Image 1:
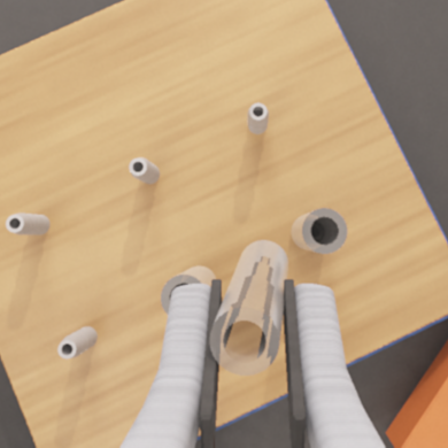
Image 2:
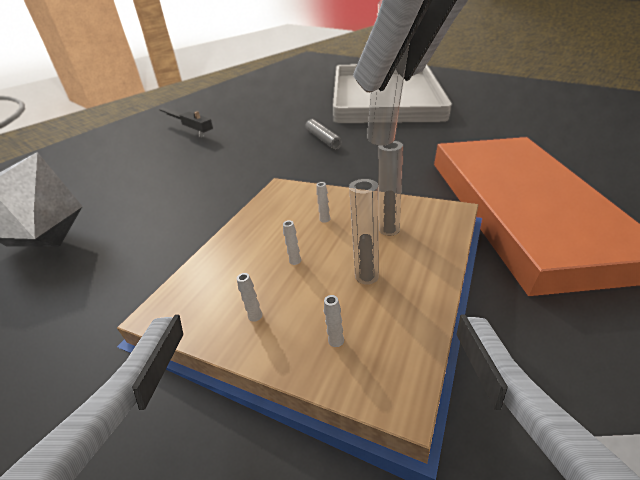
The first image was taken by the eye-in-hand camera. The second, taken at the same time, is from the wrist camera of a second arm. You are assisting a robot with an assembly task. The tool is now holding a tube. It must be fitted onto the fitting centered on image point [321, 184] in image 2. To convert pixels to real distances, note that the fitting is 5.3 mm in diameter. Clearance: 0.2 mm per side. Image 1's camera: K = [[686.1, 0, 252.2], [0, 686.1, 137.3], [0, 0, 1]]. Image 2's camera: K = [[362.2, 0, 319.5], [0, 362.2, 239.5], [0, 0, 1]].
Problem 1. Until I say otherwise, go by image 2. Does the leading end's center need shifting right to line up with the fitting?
No
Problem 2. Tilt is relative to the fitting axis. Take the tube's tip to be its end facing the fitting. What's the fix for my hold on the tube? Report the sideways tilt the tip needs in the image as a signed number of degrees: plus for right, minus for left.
5°
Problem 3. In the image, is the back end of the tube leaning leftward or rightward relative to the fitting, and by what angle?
Rightward, 5°
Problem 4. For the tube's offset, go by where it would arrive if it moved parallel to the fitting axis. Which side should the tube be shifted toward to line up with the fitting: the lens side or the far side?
the far side
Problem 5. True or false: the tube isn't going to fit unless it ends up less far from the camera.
False
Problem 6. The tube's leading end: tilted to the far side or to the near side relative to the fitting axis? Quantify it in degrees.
12° to the far side
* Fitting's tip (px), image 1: (258, 111)
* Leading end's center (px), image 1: (264, 263)
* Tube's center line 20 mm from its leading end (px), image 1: (255, 296)
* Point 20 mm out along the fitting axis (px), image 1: (259, 94)
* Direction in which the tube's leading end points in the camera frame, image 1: [0.08, -0.07, 0.99]
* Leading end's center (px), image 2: (380, 138)
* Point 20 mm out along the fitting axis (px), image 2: (316, 141)
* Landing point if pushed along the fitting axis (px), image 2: (380, 211)
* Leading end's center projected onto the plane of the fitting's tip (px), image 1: (262, 258)
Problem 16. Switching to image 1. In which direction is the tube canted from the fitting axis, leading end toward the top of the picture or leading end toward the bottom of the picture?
Up
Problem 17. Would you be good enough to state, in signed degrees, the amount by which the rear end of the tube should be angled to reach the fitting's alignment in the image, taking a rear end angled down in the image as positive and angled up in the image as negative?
-12°
